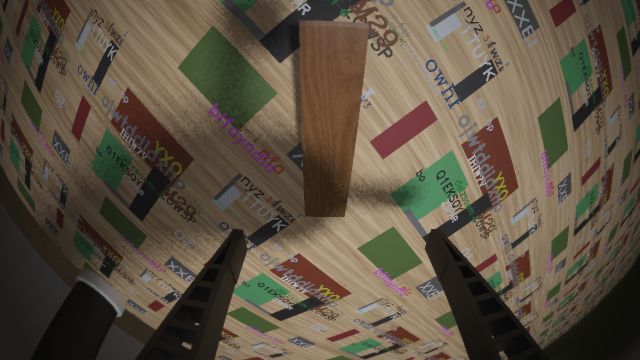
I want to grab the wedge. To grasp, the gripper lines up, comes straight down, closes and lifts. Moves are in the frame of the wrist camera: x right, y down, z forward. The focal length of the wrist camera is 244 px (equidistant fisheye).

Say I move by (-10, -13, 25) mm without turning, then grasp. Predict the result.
A finger catches its edge, and pushes it aside.
